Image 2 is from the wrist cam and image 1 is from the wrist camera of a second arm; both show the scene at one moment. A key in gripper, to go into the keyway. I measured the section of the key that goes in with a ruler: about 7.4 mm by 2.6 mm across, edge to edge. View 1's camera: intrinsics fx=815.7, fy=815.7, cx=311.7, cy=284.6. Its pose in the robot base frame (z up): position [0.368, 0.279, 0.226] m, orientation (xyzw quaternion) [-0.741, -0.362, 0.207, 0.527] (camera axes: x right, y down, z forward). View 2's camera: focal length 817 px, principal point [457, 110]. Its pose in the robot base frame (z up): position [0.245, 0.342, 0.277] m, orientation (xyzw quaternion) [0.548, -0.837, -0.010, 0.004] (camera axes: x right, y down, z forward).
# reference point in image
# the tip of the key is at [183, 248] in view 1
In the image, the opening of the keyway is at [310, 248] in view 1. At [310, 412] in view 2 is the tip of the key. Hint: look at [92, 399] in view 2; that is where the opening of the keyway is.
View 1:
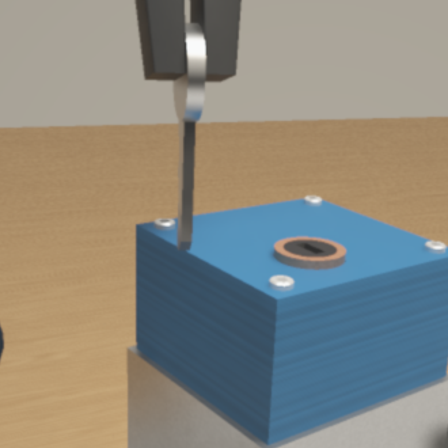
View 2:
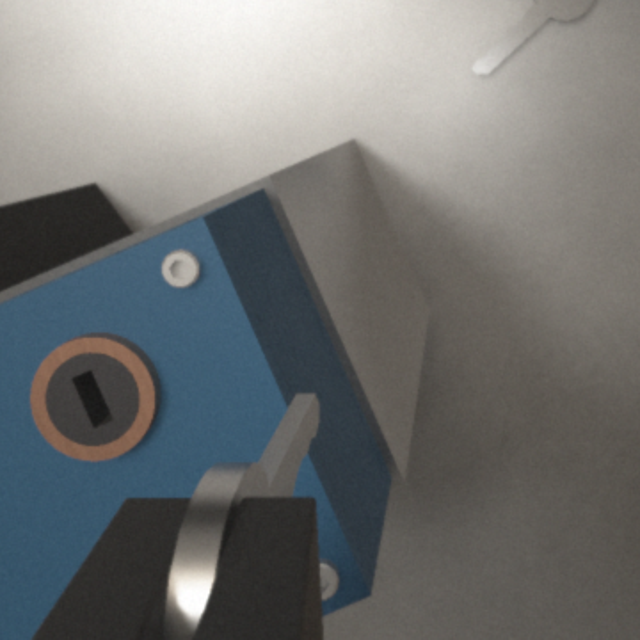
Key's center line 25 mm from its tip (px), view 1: [186, 143]
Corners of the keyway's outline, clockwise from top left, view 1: [295, 244], [304, 242], [325, 252], [316, 254]
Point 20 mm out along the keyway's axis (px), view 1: [316, 168]
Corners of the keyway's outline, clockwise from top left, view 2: [71, 378], [91, 369], [114, 420], [94, 428]
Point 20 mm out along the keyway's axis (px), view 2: [15, 463]
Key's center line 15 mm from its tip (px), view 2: [286, 460]
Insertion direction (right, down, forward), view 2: [0.00, -0.02, 1.00]
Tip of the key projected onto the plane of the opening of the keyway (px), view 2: [310, 411]
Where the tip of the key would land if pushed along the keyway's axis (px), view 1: [183, 249]

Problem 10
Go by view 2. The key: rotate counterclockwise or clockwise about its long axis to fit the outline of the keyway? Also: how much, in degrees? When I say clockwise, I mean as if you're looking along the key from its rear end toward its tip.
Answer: 23° counterclockwise

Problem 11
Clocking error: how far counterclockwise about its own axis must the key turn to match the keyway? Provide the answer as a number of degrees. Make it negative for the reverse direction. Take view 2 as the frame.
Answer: 23

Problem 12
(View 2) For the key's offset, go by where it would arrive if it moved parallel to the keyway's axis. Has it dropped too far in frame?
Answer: Yes

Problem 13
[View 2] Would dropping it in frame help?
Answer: No

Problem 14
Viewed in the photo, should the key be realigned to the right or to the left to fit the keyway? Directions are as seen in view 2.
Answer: Left

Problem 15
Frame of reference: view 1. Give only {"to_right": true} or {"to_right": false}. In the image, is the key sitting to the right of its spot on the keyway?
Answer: {"to_right": false}
